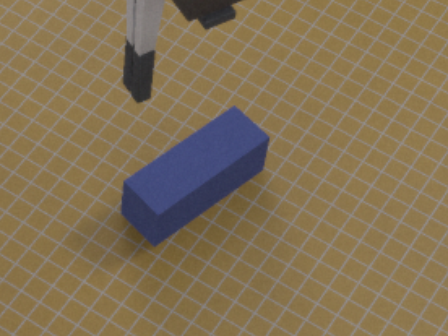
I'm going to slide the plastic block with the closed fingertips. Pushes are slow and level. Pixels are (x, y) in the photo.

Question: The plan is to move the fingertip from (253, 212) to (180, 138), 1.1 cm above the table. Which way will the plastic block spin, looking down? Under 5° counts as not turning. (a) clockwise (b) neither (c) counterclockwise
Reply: c
